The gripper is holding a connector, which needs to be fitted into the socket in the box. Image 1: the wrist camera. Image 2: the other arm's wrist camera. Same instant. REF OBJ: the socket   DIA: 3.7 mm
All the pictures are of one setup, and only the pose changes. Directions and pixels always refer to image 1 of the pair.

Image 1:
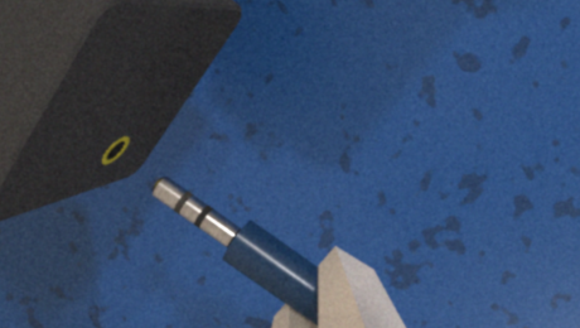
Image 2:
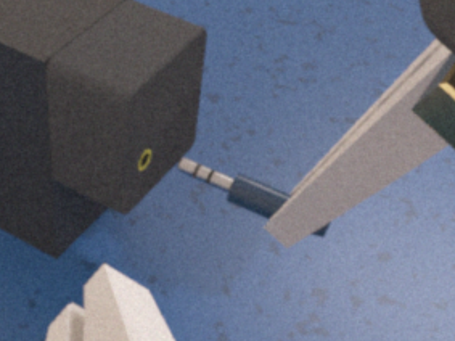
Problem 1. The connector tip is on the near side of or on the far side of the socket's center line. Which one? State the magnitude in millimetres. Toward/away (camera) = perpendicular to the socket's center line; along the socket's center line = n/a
3 mm to the near side
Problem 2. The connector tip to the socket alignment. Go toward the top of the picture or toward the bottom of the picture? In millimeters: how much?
0 mm

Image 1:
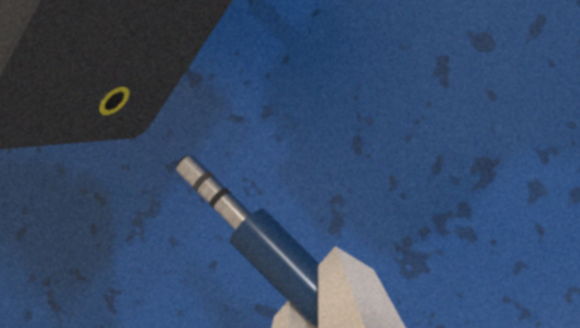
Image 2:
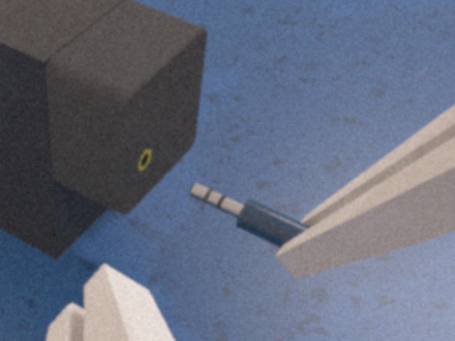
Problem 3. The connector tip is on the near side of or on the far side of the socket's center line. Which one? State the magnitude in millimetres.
2 mm to the far side
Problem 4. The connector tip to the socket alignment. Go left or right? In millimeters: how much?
1 mm left
